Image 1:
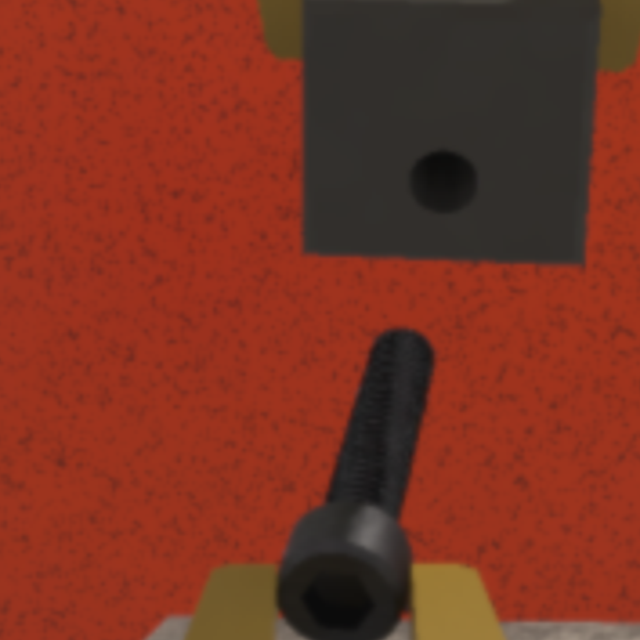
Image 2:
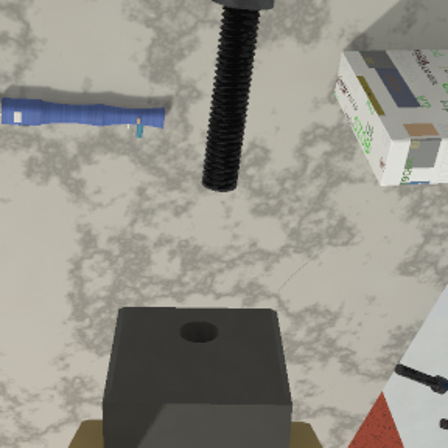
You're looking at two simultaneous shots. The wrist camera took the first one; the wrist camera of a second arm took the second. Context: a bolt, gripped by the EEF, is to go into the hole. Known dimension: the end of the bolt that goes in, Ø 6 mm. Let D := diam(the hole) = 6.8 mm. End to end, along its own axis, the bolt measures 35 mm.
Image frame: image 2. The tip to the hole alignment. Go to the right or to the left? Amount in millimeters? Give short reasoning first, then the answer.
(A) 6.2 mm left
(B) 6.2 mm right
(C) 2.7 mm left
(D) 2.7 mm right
Tip at (219, 185), hole at (198, 331)
Gap along the axis ≈ 24.7 mm
Pushed straight in, it lands at (214, 317)
Its miss has a component of 15.6 px to the right
Scale that way ≈ 5.87 px/mm
Offset = 15.6 / 5.87 = 2.7 mm
Answer: C

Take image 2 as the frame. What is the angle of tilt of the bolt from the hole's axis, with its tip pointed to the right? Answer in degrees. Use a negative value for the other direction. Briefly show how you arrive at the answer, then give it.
Tip at (219, 185)
20 mm back along its center line: (234, 65)
If it were straight, that would be at (222, 64)
The difference has a component of 11.6 px to the right
At about 6.55 px/mm, that's 11.6 / 6.55 = 1.8 mm
Its rear end leans asin(1.8 / 20) = 5° that way, so its tip points to the left
Answer: -5

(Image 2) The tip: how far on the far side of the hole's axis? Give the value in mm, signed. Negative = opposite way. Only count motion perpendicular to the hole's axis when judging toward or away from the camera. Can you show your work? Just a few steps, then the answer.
Image 2: tip at (219, 185), hole at (198, 331)
Image 1: tip at (403, 355), hole at (443, 182)
Let g be the gap along the axis, d the offset away from image 2's camera, and s the offset to the right in image 2
s ≈ 2.7 mm
In image 2 it looks 23.6 mm out along the axis: 0.85 g + 0.53 d - 0.01 s = 23.6
In image 1 it looks 15.1 mm out along the axis: 0.43 g + 0.9 d = 15.1
Solving: g = 24.7 mm, d = 5.0 mm
Answer: 5.0
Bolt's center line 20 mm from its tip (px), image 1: (369, 483)
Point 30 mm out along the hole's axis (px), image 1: (435, 339)
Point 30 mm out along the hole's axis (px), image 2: (202, 164)
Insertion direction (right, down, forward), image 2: [-0.03, 0.92, 0.38]
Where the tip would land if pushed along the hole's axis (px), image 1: (413, 225)

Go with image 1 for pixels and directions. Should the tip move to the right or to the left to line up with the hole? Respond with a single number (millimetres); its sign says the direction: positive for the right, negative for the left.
2.6

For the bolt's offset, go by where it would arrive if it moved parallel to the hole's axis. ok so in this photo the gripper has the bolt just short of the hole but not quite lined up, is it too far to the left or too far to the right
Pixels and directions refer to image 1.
too far to the left
